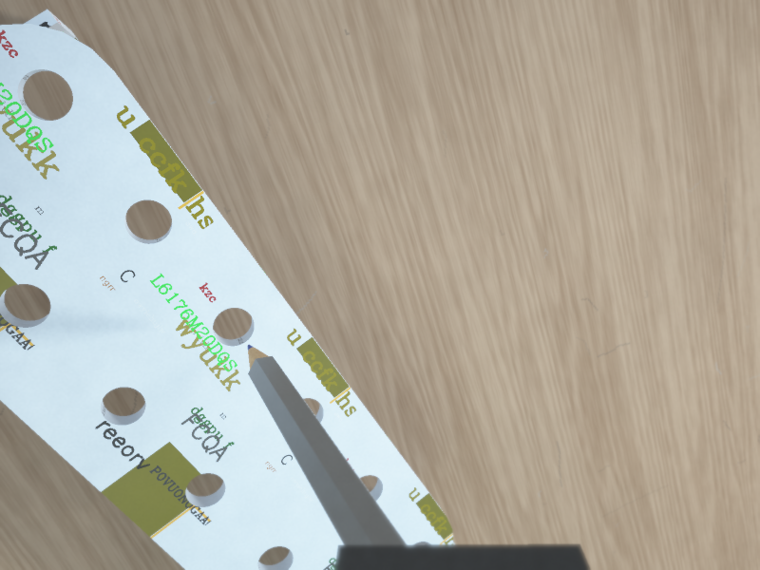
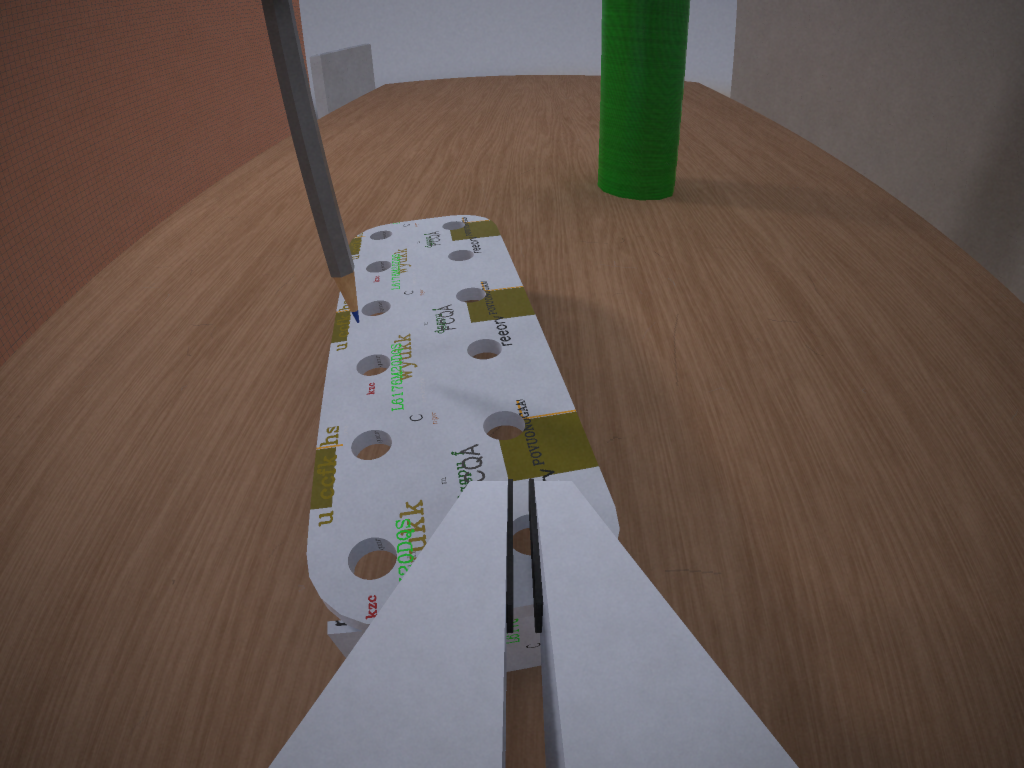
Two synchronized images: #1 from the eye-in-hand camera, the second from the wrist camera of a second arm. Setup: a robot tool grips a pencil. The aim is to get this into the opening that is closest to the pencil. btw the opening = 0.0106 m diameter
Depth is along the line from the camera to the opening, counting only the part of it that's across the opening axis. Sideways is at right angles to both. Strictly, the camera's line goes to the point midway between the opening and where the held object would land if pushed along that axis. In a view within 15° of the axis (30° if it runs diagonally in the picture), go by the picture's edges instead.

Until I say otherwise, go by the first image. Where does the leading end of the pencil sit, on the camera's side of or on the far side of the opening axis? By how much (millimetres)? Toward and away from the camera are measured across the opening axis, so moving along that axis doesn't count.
Far side, 0.5 mm
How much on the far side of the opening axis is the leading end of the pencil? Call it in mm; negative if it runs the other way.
0.5
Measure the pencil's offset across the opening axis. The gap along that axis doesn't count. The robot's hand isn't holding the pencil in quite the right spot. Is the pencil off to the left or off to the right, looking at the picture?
It's off to the right.
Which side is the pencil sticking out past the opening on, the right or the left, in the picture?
right
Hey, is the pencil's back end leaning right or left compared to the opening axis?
Right
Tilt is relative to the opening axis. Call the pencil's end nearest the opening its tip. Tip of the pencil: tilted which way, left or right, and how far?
4.9° to the left
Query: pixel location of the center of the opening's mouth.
(233, 327)
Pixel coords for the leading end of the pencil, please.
(248, 345)
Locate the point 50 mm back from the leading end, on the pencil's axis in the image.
(312, 446)
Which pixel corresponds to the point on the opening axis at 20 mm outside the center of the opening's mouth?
(242, 354)
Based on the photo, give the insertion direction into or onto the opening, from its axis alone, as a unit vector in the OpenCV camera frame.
[-0.33, -0.26, 0.91]
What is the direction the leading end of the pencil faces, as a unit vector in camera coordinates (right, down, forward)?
[-0.41, -0.24, 0.88]
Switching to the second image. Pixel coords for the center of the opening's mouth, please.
(373, 364)
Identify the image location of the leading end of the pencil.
(358, 322)
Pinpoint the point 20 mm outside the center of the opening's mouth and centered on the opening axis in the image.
(360, 307)
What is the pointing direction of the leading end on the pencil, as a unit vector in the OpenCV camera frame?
[0.11, 0.78, 0.61]
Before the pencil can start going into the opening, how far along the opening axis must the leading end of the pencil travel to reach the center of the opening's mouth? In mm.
14.7 mm
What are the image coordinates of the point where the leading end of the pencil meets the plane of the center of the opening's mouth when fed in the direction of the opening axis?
(367, 363)
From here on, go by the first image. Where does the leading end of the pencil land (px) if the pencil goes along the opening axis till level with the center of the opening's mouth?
(241, 326)
